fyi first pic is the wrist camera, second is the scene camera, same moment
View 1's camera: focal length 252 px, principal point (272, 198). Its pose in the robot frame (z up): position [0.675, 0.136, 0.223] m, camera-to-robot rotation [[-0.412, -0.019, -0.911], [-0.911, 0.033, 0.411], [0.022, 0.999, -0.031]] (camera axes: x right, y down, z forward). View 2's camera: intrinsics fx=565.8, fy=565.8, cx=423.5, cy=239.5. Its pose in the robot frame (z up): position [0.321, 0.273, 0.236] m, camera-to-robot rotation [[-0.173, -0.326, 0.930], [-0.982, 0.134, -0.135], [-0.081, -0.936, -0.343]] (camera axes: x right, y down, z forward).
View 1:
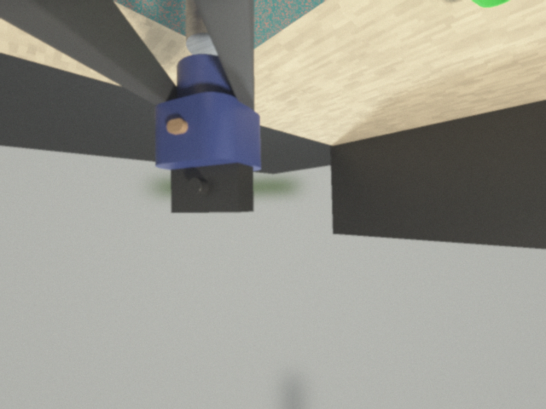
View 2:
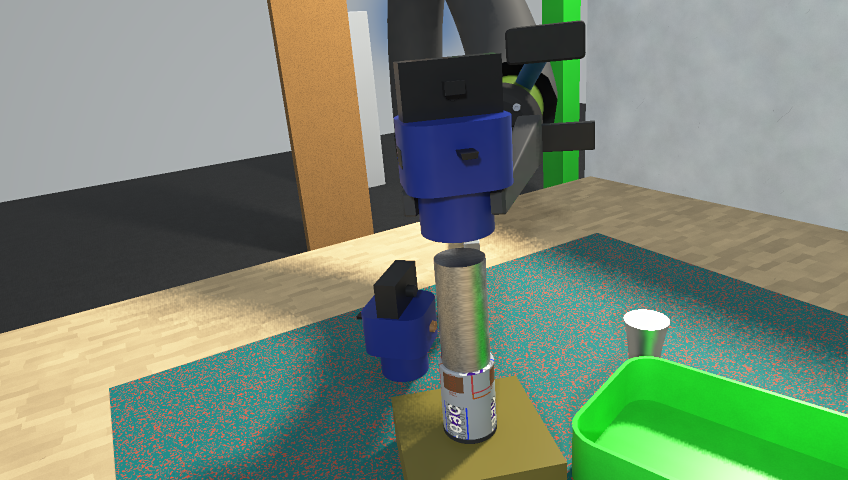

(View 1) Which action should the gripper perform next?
It's lined up and straight, so push it straight on.
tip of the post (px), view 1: (209, 48)
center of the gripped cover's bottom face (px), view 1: (210, 72)
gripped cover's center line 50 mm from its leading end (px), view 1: (211, 162)
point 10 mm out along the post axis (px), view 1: (209, 66)
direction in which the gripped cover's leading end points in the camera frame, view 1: [-0.02, -1.00, 0.03]
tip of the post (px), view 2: (459, 257)
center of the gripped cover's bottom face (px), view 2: (457, 230)
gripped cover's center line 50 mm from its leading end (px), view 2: (450, 122)
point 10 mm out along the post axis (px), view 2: (458, 237)
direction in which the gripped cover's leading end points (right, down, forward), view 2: [0.08, 0.94, 0.34]
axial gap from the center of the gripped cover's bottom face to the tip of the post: 14 mm
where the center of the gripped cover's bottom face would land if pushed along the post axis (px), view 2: (459, 257)
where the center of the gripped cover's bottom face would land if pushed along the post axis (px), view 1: (209, 48)
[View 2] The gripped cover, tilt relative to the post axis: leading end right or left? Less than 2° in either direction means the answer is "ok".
ok
